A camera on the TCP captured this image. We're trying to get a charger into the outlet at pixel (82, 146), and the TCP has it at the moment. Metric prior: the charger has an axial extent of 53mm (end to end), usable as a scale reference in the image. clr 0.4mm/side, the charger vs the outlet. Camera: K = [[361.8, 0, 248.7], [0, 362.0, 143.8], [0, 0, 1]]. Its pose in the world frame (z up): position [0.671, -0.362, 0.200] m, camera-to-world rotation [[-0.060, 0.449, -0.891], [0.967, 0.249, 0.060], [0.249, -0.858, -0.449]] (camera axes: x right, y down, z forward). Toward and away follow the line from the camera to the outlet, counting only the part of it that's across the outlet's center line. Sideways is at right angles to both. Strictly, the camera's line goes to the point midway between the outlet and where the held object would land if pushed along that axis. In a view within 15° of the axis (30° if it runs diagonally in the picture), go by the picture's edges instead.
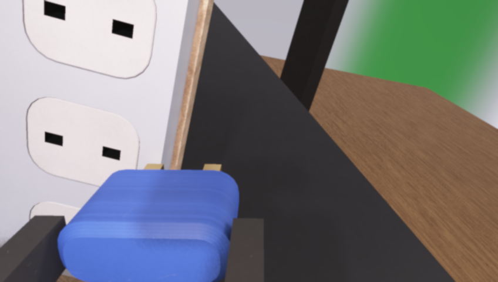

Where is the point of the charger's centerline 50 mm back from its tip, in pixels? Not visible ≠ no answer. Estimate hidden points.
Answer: (145, 252)

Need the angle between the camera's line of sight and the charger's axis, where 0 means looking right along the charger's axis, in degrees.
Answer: 27.7°

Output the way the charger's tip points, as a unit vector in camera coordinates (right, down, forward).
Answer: [0.03, -0.36, 0.93]

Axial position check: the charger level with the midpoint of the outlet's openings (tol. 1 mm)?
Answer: yes

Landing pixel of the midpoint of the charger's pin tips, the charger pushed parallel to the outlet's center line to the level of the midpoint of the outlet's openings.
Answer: (185, 167)

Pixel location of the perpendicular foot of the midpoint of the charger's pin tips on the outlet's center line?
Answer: (81, 147)

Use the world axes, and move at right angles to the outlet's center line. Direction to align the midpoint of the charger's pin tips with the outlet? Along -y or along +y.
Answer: -y

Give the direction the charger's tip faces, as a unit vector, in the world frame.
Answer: [-1.00, 0.00, -0.10]

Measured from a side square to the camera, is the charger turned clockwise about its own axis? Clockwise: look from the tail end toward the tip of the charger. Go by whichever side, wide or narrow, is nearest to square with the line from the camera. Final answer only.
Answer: no

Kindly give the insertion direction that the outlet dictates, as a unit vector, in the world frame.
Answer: [-1.00, 0.00, 0.00]

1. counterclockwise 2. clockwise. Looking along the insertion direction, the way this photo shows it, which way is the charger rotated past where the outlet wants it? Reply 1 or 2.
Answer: 1

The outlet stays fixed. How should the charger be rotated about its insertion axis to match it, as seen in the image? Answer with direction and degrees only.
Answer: clockwise 14.9 degrees

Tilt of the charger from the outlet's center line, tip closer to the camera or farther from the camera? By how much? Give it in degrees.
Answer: farther, 5.3°

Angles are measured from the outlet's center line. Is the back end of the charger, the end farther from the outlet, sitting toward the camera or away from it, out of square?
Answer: Toward the camera

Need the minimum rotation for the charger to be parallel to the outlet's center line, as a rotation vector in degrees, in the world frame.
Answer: [0, 6, 0]
